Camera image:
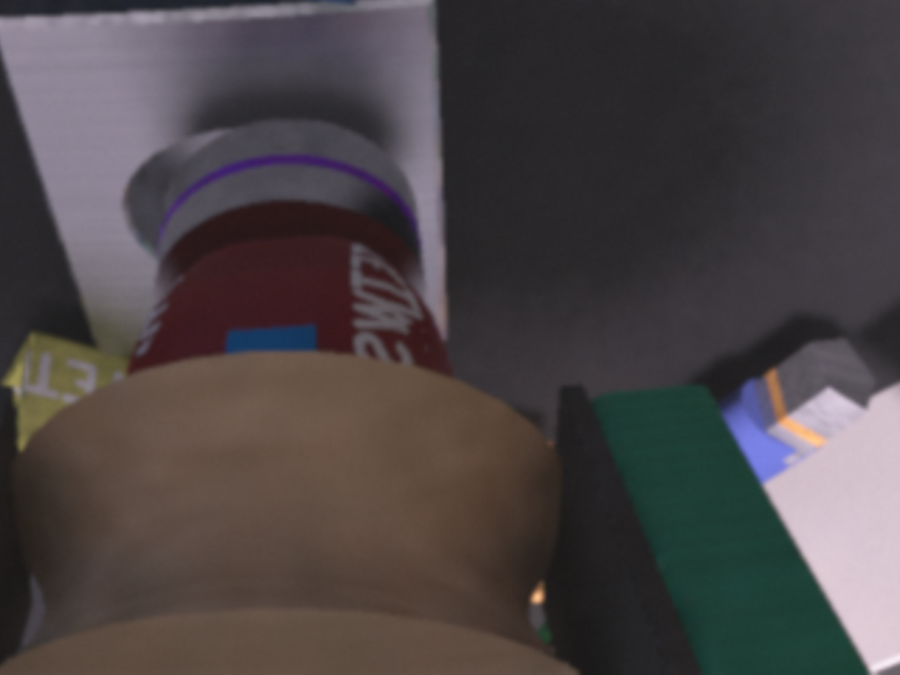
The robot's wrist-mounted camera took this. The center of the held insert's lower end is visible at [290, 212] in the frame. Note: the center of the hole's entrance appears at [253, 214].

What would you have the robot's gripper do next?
Swing the held insert's back end 11° away from the camera, pivoting on its leading end. Move the held insert 4 mm left and 5 mm away from the camera. Then slide it straight in.
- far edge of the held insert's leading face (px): [288, 295]
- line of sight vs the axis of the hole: 52°
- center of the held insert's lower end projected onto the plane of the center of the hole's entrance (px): [290, 182]
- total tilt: 11°
